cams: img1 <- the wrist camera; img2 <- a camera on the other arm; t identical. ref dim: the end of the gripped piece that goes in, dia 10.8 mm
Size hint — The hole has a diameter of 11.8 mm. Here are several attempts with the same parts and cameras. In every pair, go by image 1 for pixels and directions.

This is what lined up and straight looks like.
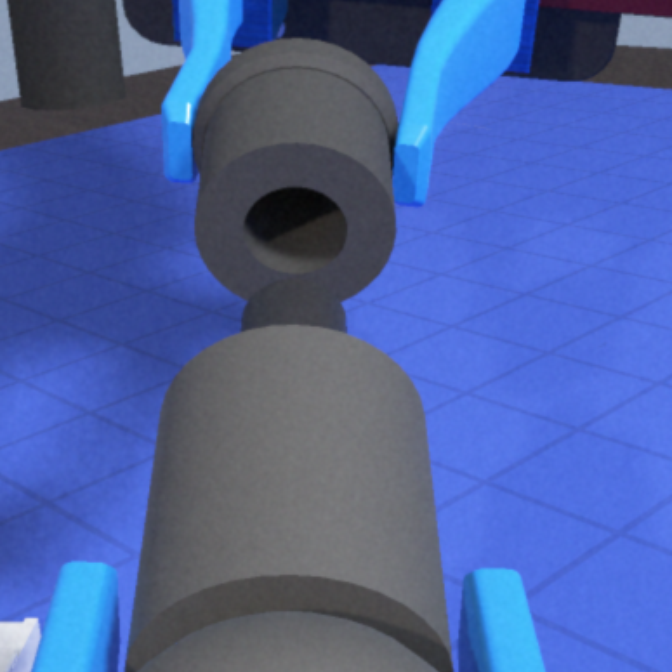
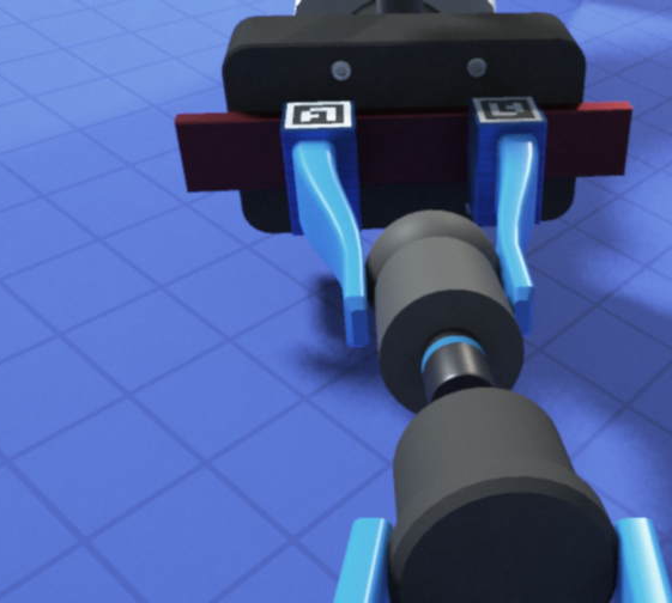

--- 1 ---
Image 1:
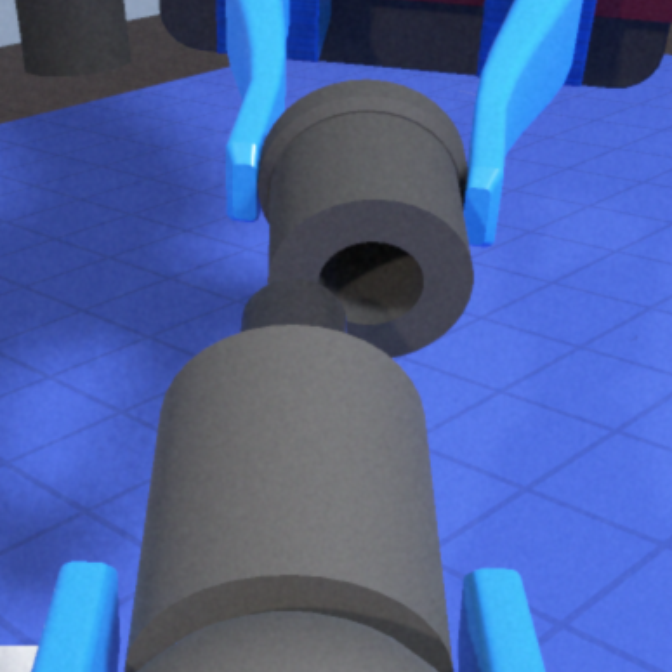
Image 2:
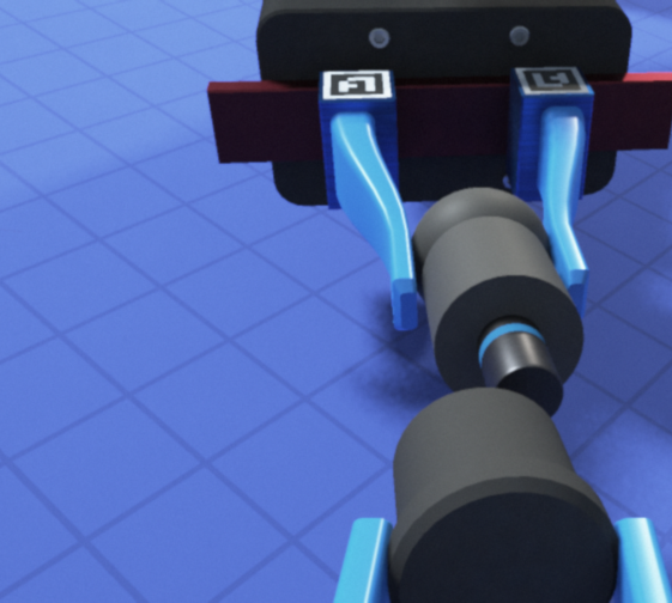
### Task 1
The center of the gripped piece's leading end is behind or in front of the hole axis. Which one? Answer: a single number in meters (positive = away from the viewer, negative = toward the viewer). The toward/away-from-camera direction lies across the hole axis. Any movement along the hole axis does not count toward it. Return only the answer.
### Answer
-0.0042
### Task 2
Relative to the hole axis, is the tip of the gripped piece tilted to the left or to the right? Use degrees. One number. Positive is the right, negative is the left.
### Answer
0
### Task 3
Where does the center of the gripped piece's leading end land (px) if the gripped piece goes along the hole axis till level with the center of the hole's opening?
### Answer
(294, 257)

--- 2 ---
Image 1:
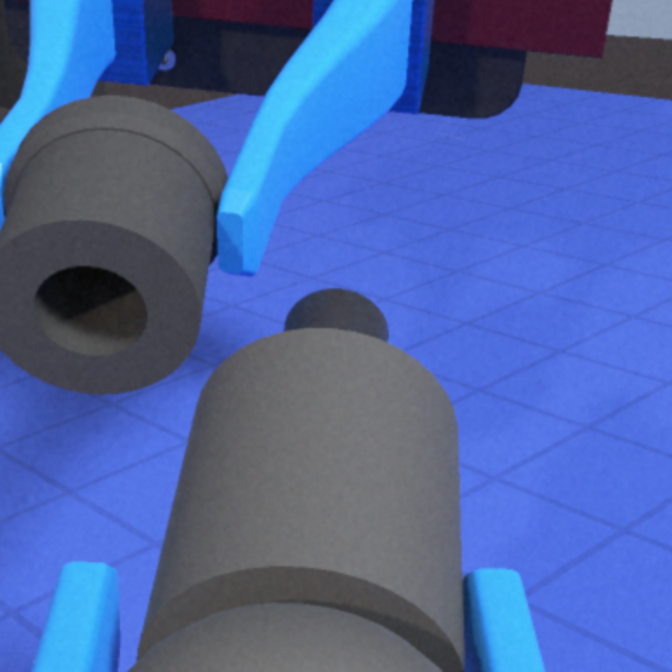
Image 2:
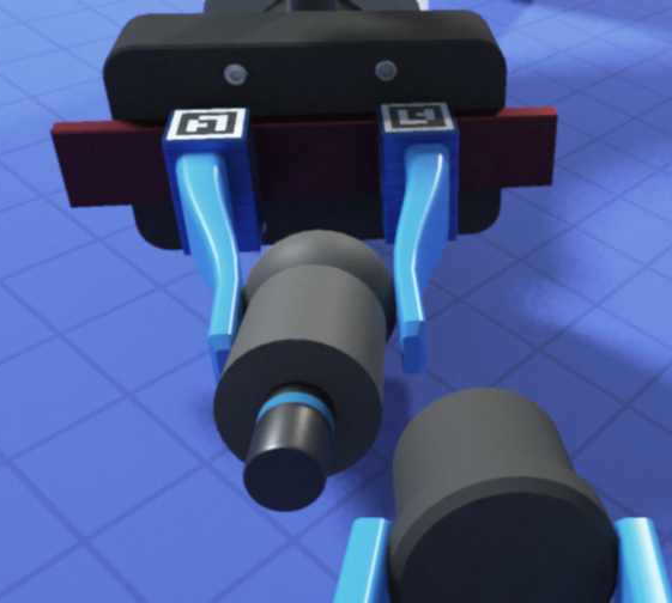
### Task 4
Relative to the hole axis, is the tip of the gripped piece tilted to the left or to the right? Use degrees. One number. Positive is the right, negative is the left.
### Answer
+4
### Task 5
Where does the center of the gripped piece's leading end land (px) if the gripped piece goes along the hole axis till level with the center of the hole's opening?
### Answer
(336, 323)
